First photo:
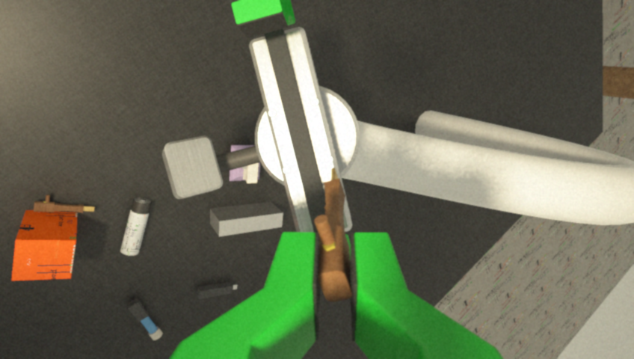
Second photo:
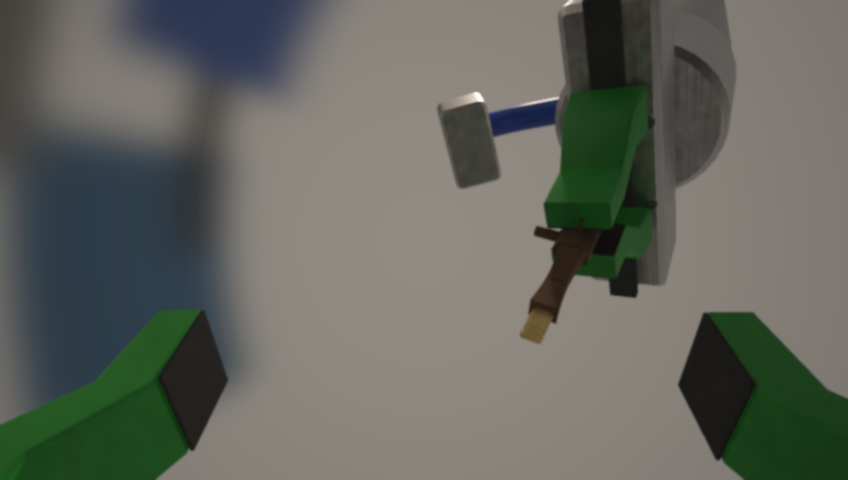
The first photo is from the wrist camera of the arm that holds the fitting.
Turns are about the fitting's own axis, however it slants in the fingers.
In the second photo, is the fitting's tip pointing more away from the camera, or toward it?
Toward
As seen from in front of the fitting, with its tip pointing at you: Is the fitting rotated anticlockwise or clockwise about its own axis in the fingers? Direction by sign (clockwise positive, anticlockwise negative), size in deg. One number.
15.4
